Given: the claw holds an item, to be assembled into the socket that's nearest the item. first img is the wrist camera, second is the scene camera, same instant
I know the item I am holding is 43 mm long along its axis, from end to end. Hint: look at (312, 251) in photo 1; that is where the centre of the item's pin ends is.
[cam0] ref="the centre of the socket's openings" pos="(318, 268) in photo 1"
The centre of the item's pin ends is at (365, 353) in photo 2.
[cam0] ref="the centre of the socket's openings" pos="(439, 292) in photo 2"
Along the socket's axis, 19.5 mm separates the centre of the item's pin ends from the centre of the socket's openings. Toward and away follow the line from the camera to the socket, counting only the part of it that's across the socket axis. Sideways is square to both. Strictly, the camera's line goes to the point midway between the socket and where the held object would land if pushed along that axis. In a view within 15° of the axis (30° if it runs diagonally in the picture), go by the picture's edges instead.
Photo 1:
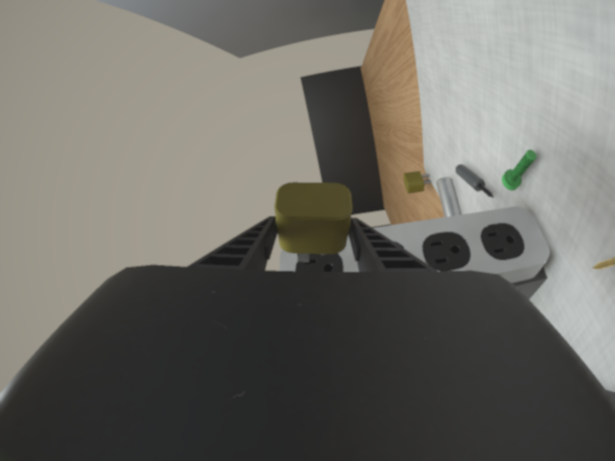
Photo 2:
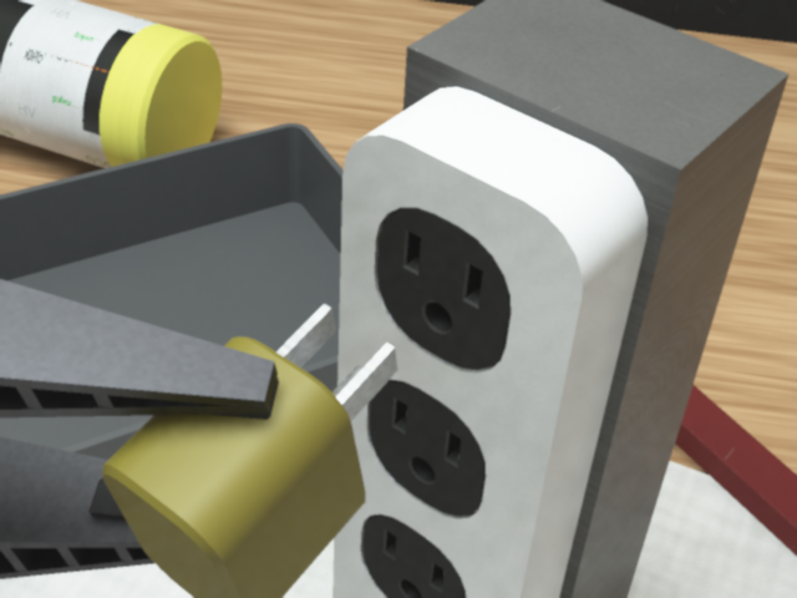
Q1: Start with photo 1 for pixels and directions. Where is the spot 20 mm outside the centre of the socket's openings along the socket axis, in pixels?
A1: (311, 251)

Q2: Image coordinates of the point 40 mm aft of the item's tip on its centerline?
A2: (313, 203)

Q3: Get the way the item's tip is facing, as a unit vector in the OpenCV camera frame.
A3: [0.00, 0.62, 0.79]

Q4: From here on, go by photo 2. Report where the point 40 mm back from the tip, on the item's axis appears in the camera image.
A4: (191, 540)

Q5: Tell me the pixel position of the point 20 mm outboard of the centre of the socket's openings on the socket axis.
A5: (363, 353)

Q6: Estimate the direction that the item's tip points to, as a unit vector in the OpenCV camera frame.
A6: [0.62, -0.65, 0.43]

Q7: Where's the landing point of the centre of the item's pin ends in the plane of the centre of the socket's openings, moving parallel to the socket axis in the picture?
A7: (439, 293)

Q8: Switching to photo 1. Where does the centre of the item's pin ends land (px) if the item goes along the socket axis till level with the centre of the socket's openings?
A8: (319, 268)

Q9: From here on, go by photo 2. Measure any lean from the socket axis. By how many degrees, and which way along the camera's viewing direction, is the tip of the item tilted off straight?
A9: 11° toward the camera

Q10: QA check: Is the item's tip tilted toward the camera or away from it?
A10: The tip is tilted 11° toward the camera.

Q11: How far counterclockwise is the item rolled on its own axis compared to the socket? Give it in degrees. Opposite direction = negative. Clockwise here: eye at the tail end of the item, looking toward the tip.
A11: -1

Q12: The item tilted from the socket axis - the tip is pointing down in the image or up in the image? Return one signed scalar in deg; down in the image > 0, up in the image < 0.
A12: -7

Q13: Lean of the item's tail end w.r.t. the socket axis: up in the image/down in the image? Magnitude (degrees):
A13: down, 7 degrees

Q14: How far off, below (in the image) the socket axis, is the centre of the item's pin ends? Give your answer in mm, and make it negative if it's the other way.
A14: 0.2

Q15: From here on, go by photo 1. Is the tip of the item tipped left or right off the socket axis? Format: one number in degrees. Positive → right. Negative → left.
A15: -13
